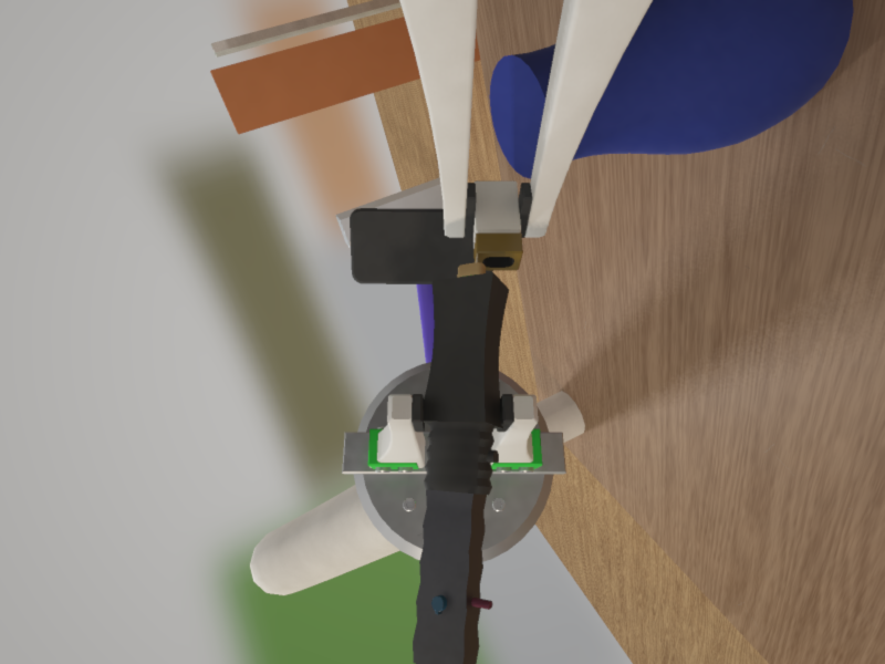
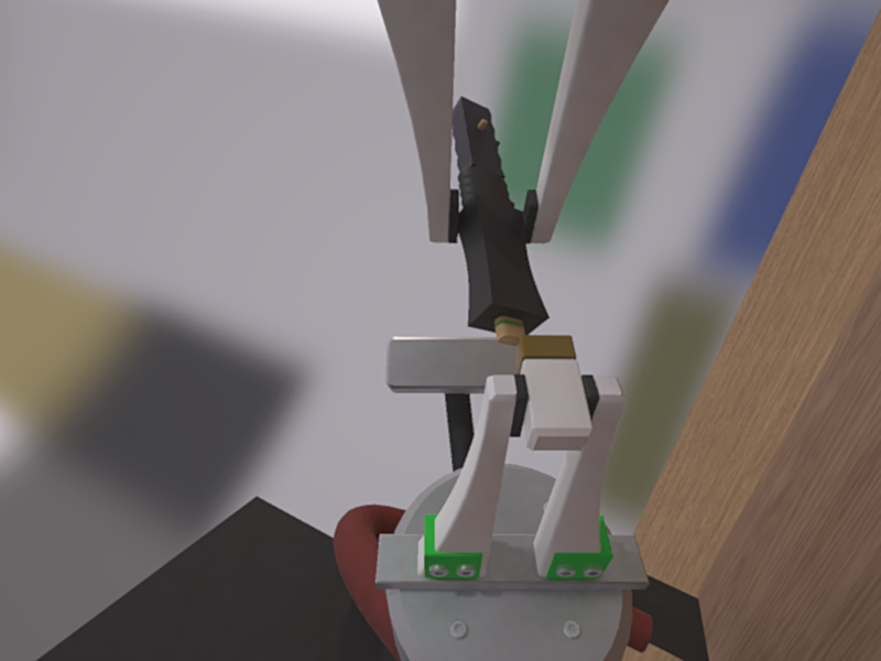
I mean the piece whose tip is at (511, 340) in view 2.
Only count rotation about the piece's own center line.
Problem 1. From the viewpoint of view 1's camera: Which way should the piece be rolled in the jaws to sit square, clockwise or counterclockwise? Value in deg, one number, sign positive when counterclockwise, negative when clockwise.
-28.0

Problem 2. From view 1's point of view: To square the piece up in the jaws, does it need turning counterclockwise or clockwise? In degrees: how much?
28.0° clockwise

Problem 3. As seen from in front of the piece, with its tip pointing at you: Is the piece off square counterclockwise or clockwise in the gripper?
clockwise

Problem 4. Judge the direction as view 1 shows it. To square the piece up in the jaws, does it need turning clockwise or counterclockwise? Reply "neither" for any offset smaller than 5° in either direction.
clockwise
